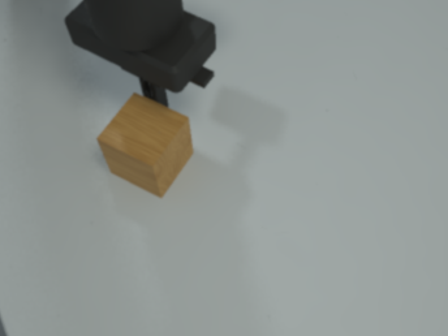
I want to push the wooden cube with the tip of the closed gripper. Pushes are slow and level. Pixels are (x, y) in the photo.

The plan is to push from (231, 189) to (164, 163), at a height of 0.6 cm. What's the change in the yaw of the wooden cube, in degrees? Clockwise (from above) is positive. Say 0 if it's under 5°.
0
